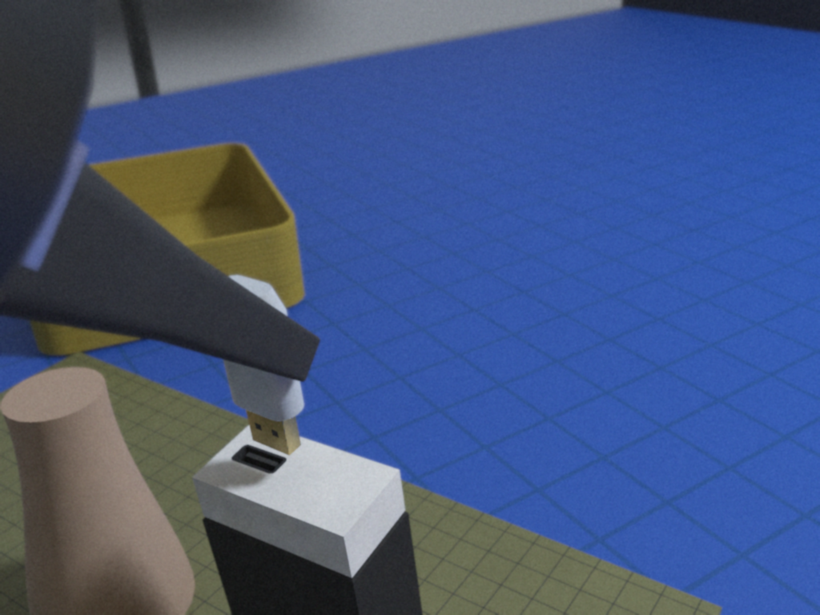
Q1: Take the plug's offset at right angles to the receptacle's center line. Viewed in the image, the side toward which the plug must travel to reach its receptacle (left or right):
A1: Left
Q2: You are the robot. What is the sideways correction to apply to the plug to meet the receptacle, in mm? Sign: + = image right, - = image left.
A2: -5.1 mm
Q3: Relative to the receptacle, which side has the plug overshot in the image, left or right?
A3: Right
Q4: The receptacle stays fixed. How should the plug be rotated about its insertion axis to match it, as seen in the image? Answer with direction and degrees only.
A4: counterclockwise 3 degrees
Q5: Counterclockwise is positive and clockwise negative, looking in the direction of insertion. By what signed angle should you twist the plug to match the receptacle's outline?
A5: +3°
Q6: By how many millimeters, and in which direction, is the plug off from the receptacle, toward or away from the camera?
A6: 5.5 mm toward the camera
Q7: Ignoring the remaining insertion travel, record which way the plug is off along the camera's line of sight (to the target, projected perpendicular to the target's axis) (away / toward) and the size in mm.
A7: Toward, 5.5 mm
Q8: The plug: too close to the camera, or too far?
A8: Too close
